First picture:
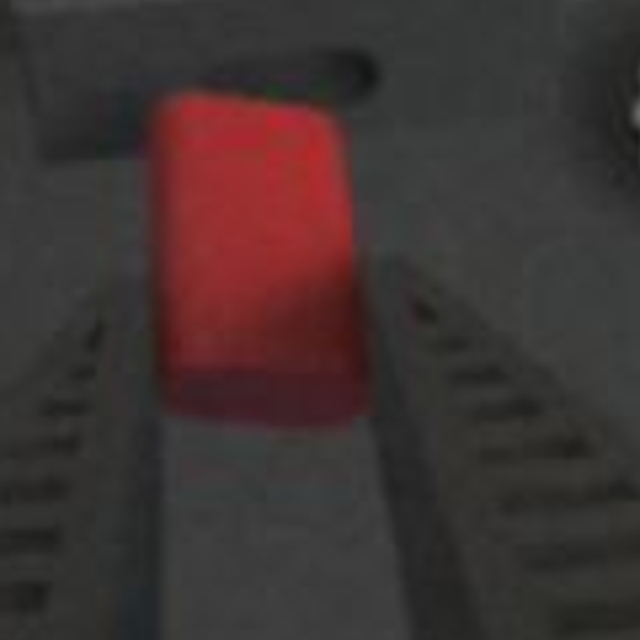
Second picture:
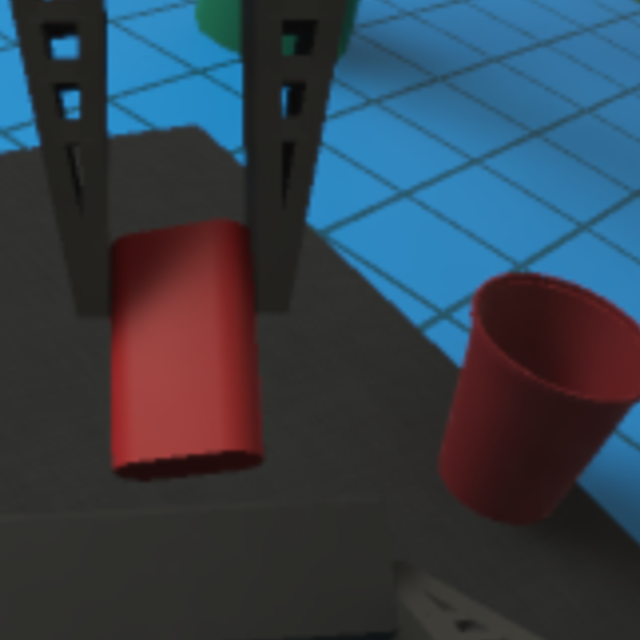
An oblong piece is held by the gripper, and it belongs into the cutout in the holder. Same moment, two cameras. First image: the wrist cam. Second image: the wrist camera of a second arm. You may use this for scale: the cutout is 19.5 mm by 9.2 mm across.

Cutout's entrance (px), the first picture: [286, 84]
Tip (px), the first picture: [242, 130]
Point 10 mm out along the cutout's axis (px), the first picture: [297, 159]
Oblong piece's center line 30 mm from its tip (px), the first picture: [263, 389]
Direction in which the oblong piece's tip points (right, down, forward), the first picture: [-0.07, -0.70, 0.71]
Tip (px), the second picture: [187, 466]
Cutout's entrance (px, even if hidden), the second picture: [150, 539]
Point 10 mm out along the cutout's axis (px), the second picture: [145, 461]
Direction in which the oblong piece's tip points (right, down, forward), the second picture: [0.03, 0.94, -0.34]
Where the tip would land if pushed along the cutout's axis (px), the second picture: [192, 530]
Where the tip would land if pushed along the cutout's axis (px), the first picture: [234, 69]
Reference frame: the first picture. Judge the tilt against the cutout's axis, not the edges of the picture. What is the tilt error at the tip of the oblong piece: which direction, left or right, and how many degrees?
Right, 2°
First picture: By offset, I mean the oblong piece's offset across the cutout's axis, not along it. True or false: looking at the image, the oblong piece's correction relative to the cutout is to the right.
True
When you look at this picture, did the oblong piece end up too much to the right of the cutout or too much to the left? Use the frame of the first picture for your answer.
left
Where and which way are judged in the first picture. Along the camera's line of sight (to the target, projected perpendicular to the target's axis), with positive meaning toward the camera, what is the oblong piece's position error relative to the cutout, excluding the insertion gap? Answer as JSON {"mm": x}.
{"mm": 3}
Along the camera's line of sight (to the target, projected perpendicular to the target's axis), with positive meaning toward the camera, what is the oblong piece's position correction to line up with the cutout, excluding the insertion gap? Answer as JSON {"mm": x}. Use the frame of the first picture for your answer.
{"mm": -3}
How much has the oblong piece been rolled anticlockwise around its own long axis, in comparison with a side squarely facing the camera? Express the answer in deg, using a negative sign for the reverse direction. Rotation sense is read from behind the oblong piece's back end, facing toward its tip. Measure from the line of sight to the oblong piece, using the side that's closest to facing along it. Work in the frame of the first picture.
-18
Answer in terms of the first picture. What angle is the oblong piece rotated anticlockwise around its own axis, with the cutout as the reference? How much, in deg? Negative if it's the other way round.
-18
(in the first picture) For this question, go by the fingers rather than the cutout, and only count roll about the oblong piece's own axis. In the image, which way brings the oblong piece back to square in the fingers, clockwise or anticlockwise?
anticlockwise
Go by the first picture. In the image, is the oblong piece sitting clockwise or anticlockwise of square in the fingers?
clockwise
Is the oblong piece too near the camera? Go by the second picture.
Yes
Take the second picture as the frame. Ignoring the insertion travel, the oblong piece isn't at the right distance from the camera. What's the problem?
It's too close to the camera.
